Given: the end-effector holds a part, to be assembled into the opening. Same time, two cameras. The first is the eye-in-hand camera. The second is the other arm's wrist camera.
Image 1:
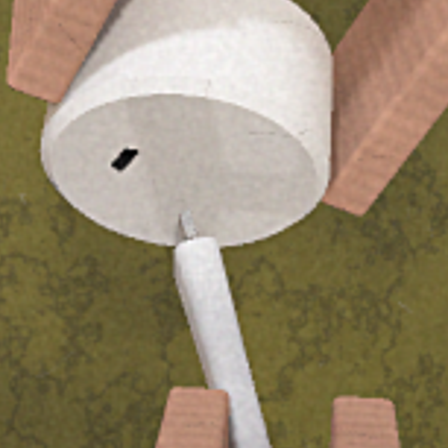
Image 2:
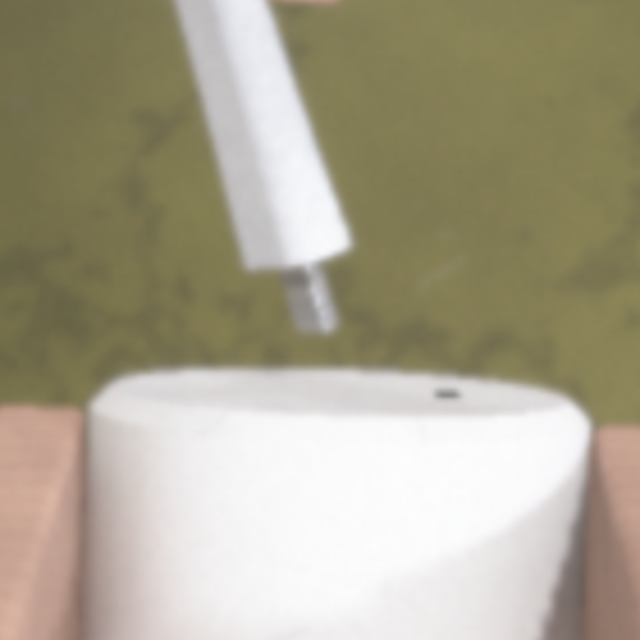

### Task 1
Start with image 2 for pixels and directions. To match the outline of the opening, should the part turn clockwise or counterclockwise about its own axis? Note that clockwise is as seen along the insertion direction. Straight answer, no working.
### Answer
clockwise
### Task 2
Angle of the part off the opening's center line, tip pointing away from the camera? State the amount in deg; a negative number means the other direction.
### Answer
+5
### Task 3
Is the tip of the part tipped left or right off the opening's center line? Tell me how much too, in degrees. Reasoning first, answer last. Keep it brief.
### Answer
Tip at [319, 328]
20 mm back along its center line: [231, 37]
If it were straight, that would be at [330, 26]
The difference has a component of 96.9 px left
At about 15.14 px/mm, that's 96.9 / 15.14 = 6.4 mm
Its rear end leans asin(6.4 / 20) = 19° that way, so its tip points right
Answer: right, 19°
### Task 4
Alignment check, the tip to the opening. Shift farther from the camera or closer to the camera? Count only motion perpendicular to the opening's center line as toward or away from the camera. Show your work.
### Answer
Image 2: tip at [319, 328], opening at [447, 394]
Image 1: tip at [184, 219], opening at [124, 159]
Let g be the gap along the axis, d the offset away from image 2's camera, and s the offset to the right in image 2
s ≈ -8.5 mm
In image 2 it looks 3.9 mm out along the axis: 0.99 g + 0.1 d = 3.9
In image 1 it looks 5.6 mm out along the axis: 0.82 g + 0.53 d - 0.21 s = 5.6
Solving: g = 3.8 mm, d = 1.3 mm
Answer: closer
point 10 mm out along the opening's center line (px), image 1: [112, 237]
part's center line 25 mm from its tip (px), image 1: [243, 430]
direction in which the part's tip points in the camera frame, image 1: [-0.26, -0.84, 0.47]
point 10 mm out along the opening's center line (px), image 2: [452, 240]
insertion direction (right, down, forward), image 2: [-0.04, 1.00, -0.05]
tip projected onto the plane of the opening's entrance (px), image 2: [317, 387]
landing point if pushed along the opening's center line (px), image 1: [187, 190]
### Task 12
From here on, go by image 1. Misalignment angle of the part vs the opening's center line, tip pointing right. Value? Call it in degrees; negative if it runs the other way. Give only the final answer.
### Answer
-19
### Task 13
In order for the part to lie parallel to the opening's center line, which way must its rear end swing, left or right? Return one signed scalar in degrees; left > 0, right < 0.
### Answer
+19
